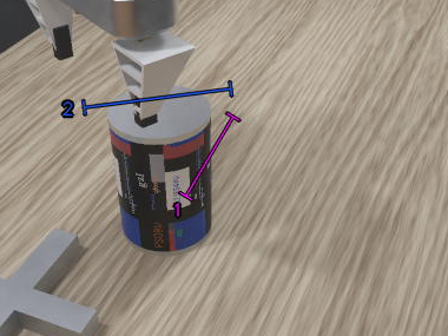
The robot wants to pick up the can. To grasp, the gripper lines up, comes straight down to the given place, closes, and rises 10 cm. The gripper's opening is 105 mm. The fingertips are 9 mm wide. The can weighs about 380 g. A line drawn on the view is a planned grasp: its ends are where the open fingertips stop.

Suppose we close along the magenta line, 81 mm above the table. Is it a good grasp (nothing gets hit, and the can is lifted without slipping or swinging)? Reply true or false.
false
